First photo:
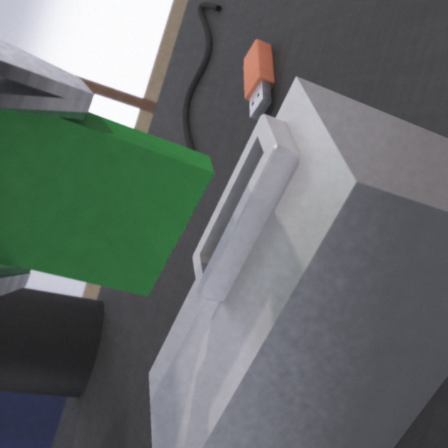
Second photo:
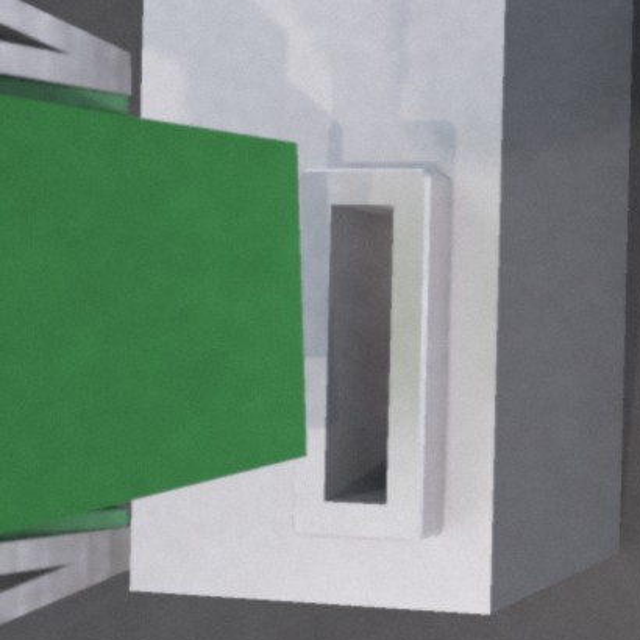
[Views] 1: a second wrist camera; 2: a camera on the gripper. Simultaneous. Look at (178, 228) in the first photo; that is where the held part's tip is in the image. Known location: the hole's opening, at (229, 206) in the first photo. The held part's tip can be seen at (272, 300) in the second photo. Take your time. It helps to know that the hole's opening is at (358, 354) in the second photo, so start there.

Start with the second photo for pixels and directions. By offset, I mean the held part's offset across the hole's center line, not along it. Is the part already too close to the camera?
No

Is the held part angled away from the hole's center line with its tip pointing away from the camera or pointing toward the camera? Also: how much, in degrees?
0°

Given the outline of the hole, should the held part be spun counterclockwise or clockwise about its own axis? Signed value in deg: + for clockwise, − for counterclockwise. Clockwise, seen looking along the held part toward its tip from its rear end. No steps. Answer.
1

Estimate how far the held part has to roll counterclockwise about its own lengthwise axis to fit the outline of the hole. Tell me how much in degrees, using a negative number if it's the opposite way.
-1
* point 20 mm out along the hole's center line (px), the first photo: (130, 179)
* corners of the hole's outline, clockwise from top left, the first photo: (257, 135), (263, 152), (202, 274), (199, 254)
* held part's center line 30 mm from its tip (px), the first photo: (10, 178)
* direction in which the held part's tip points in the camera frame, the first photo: [0.80, 0.30, 0.52]
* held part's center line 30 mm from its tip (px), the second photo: (48, 310)
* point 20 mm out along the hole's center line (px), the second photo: (245, 355)
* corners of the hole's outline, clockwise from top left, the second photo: (330, 204), (393, 204), (386, 505), (323, 501)
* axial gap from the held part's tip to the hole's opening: 9 mm
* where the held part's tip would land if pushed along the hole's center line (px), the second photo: (321, 303)
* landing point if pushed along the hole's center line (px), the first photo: (222, 238)

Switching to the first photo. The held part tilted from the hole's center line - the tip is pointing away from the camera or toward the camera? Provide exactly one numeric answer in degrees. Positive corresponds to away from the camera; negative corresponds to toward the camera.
2

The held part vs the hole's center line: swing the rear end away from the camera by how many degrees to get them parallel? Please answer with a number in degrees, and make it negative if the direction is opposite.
2

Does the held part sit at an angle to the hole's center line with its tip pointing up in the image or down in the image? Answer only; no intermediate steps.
down
